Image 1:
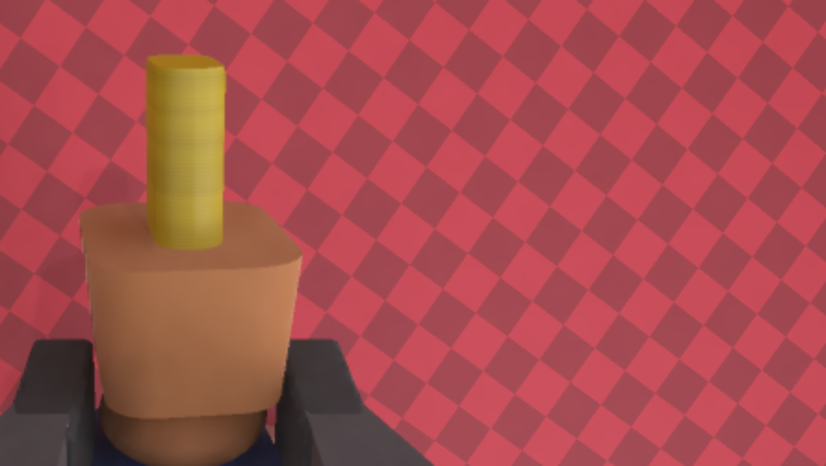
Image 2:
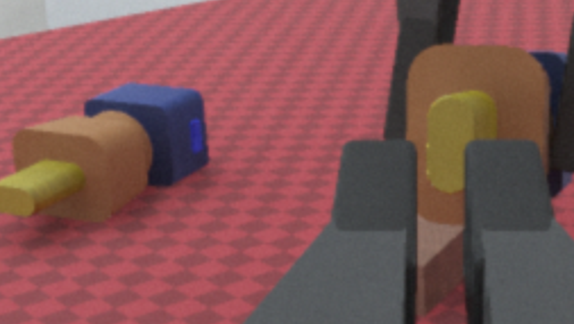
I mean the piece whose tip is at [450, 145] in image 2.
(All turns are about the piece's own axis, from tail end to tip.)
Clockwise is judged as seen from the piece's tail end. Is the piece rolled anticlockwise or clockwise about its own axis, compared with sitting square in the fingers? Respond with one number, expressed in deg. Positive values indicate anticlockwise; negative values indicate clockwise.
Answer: -8
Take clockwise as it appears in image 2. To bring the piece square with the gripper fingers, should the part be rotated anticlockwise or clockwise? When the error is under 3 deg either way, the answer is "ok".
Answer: clockwise
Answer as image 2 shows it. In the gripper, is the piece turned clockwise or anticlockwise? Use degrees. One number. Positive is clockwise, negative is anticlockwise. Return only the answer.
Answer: -8
